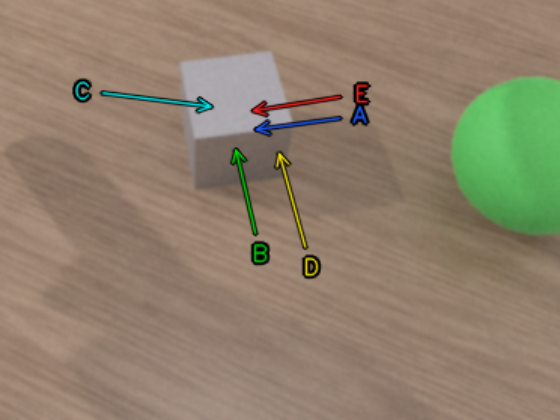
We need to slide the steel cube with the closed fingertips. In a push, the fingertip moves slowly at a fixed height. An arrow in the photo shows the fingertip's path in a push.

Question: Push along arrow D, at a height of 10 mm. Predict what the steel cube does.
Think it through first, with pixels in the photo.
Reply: The push goes from (305, 247) to (279, 153).
In the photo, it goes mostly up.
The center of mass is at (232, 121). Projected to the push's height, it's at (231, 134).
The push's line passes right of the center of mass.
Pushing up, right of the center of mass, turns it counterclockwise.
Answer: It slides, and turns counterclockwise by about 20° (seen from above).
